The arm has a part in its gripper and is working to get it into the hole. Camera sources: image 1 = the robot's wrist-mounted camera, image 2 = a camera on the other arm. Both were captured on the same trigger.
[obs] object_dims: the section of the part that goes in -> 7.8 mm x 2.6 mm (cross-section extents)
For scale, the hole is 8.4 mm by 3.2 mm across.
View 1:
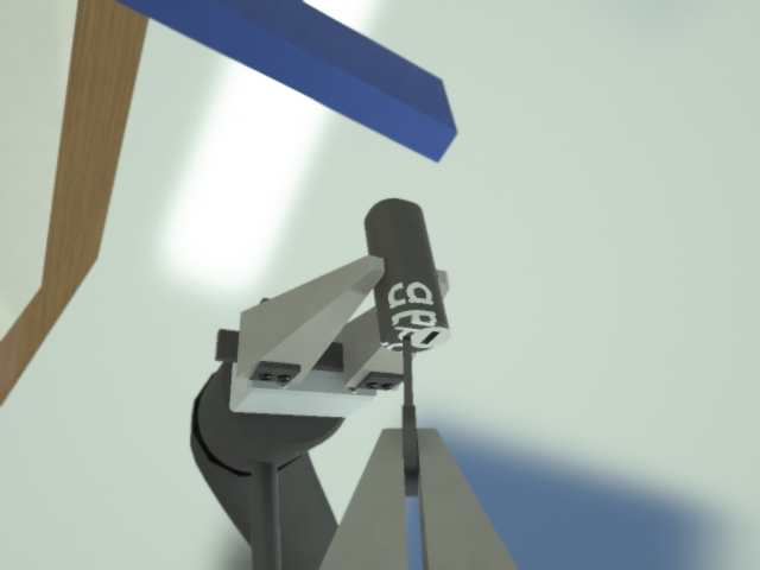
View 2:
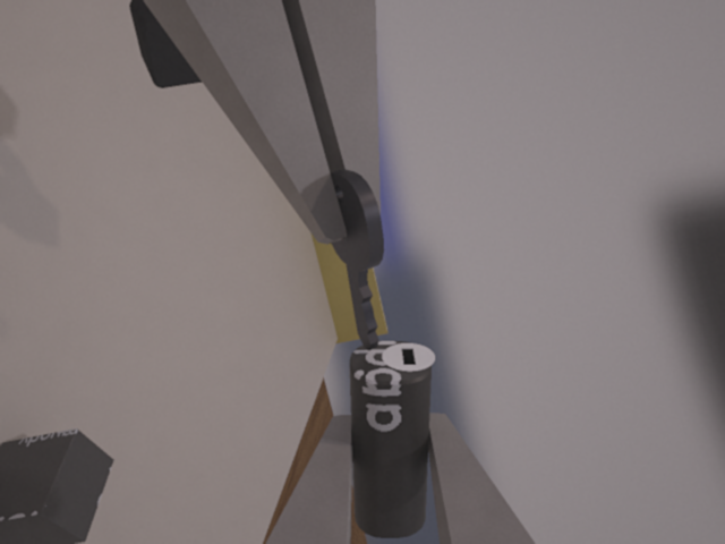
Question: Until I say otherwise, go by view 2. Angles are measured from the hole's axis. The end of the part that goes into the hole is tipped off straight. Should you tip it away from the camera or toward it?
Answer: toward
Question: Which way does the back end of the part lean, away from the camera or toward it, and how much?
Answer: Toward the camera, 2.7 degrees.
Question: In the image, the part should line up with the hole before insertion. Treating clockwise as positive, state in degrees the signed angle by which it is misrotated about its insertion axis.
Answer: -29.4°
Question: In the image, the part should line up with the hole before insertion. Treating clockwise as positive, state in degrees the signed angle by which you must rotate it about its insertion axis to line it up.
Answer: +29.4°
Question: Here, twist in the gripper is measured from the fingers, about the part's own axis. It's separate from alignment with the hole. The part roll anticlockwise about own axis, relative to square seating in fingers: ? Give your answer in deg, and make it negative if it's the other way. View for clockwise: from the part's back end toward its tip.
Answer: 2.4
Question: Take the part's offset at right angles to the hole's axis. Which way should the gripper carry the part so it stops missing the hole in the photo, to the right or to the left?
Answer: It should carry it to the right.
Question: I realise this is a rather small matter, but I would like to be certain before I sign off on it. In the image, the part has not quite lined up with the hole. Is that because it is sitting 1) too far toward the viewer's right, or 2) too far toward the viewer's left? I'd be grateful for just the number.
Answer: 2
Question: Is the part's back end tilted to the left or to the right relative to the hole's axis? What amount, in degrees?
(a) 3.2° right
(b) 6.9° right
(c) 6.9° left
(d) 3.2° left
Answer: c
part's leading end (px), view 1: (406, 337)
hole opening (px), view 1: (430, 337)
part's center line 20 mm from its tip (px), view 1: (408, 398)
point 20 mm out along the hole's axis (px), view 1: (441, 395)
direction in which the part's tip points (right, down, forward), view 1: [0.00, -0.82, 0.57]
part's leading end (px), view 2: (370, 347)
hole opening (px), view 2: (408, 356)
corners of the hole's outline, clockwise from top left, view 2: (401, 348), (413, 348), (416, 365), (403, 365)
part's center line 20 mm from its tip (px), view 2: (359, 278)
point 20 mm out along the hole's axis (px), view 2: (409, 286)
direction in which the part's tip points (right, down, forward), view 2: [0.13, 0.90, 0.41]
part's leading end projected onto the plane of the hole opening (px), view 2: (370, 354)
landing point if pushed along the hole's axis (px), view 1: (405, 331)
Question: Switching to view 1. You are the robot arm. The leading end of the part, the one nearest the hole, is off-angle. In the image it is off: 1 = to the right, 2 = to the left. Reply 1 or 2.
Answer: 1
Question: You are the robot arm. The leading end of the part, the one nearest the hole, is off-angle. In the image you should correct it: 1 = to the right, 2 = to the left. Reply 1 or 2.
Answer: 2
